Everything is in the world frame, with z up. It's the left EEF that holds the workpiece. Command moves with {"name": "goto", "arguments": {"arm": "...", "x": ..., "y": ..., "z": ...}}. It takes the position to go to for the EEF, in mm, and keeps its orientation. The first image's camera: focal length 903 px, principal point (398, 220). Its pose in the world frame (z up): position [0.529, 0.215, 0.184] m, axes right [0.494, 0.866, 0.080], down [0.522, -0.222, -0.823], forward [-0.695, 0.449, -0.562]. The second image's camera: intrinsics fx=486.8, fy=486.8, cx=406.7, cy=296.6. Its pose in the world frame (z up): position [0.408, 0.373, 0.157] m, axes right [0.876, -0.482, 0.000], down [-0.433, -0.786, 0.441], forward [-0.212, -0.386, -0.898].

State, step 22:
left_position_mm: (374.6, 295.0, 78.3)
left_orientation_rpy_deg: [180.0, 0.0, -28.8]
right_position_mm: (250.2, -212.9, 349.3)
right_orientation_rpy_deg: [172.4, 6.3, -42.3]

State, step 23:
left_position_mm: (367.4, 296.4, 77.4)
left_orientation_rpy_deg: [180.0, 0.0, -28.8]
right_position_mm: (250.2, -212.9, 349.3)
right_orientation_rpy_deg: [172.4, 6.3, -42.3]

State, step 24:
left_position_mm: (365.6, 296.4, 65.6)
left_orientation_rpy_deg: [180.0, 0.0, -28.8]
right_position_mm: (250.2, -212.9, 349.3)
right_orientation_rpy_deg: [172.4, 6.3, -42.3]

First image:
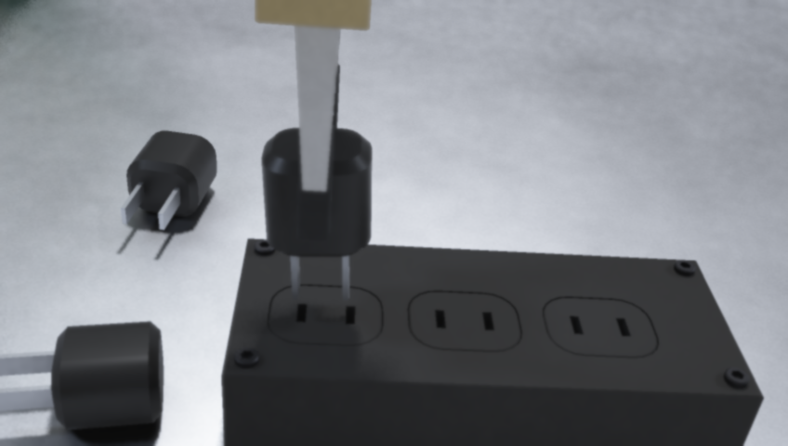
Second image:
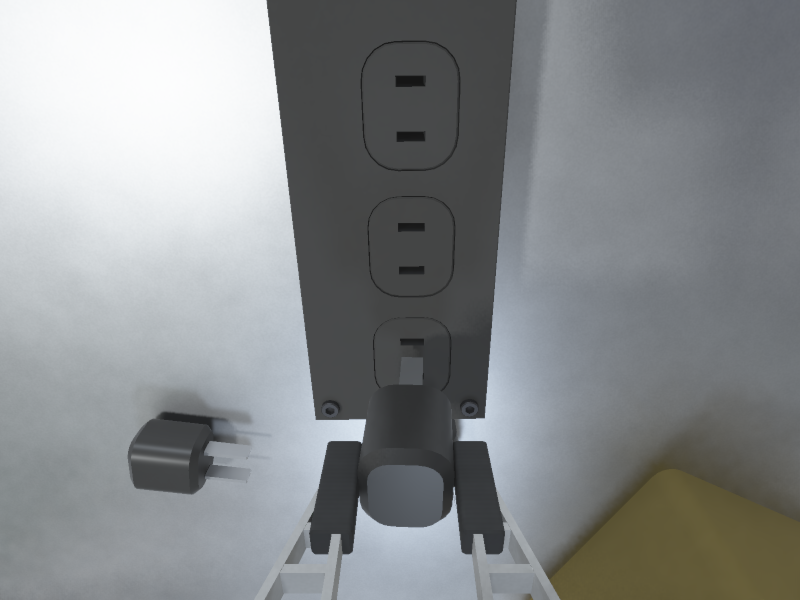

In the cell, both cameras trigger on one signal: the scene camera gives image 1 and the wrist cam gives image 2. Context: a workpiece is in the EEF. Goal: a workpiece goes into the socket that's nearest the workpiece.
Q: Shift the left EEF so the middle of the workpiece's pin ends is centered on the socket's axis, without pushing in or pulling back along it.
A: {"name": "goto", "arguments": {"arm": "left", "x": 366.3, "y": 297.7, "z": 65.6}}
